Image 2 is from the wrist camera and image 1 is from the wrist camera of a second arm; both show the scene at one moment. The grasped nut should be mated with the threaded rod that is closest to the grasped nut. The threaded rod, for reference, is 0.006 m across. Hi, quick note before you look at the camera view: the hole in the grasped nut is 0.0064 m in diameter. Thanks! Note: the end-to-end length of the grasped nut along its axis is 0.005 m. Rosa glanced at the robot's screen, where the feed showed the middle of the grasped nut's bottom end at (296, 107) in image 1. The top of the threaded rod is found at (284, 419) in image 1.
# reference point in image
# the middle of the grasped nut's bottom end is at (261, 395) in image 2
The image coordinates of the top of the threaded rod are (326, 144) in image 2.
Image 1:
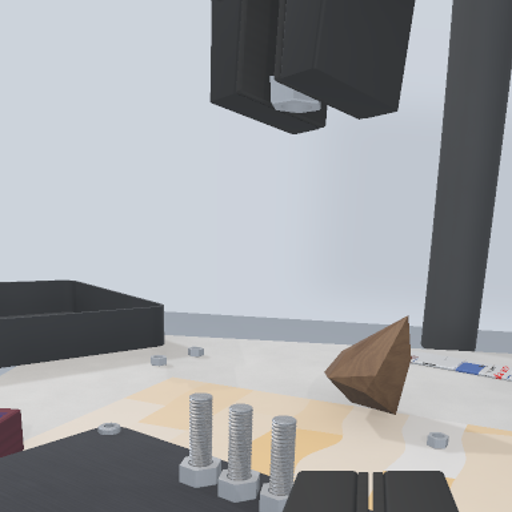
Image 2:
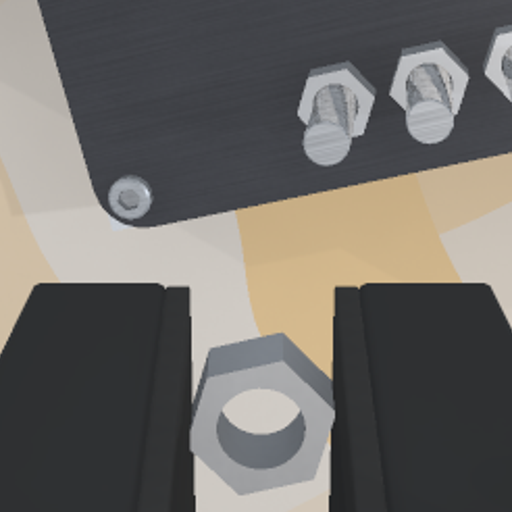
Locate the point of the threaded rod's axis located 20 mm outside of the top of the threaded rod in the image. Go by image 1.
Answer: (288, 337)
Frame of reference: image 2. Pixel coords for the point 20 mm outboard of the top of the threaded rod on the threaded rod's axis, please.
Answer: (313, 195)
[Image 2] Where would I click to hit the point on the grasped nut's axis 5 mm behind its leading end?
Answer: (261, 428)
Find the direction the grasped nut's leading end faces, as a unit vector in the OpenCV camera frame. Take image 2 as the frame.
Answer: [0.00, -0.24, 0.97]
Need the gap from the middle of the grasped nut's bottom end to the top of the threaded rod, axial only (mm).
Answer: 69 mm
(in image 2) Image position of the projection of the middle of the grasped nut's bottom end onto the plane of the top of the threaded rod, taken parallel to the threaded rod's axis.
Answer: (326, 139)
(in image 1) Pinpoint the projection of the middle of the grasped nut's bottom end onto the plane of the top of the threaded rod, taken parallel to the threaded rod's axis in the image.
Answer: (282, 419)
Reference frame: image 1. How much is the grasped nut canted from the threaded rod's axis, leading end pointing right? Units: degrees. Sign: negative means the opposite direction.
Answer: +4
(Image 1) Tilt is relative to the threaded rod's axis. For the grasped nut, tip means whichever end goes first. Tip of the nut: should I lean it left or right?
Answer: Left.
